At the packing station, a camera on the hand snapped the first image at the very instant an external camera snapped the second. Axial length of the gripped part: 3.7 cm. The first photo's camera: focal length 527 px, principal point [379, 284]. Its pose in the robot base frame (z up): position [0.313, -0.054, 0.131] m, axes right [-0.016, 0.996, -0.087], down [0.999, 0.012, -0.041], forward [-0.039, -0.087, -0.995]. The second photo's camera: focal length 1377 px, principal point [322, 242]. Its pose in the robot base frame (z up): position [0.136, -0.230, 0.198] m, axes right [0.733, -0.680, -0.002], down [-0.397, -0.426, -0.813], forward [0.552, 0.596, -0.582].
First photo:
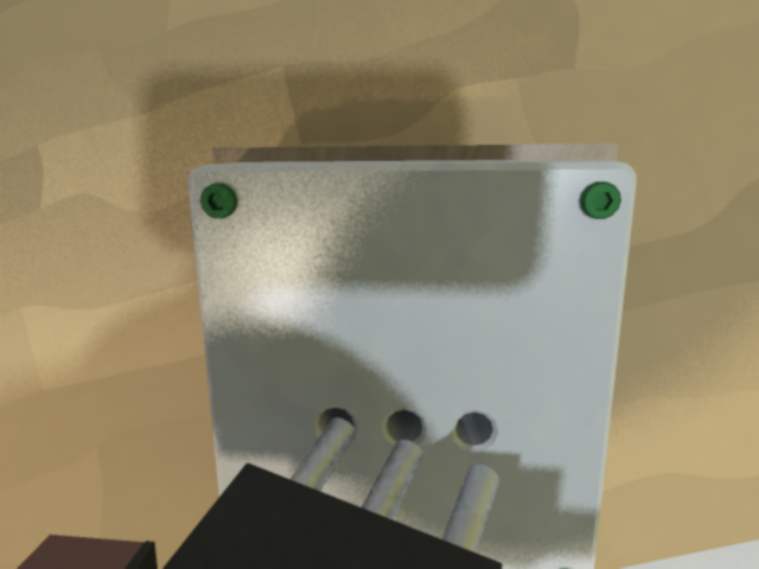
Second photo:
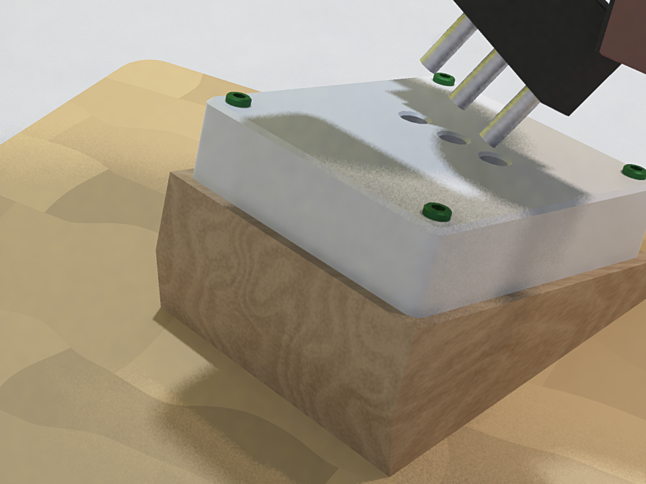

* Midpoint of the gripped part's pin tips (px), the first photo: [409, 450]
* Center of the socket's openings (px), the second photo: [453, 137]
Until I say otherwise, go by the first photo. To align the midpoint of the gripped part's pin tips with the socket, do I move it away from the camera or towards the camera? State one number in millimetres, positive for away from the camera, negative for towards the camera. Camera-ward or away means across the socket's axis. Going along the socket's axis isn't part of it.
+0.8
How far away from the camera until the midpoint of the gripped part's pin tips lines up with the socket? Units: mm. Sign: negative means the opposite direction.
+0.8
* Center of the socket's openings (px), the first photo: [404, 428]
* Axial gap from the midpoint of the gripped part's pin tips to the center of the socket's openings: 7.9 mm
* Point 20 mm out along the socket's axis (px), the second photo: [476, 52]
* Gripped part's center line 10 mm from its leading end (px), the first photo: [382, 503]
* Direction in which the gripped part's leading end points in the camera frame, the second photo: [-0.65, 0.68, 0.34]
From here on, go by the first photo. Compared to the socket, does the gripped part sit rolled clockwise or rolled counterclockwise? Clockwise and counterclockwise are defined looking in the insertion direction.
Clockwise
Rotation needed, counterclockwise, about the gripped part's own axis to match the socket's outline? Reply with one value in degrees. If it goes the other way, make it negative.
+1.7
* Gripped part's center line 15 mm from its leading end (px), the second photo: [504, 53]
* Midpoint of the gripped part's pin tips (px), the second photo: [456, 102]
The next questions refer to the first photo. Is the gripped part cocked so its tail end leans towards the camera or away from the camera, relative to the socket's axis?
Away
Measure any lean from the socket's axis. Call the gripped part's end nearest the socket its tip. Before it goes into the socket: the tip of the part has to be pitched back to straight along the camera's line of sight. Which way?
Away from the lens
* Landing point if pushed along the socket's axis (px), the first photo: [410, 425]
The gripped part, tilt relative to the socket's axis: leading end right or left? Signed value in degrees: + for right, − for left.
+19.7
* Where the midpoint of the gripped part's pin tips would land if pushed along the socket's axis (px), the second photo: [447, 136]
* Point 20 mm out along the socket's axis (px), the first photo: [398, 504]
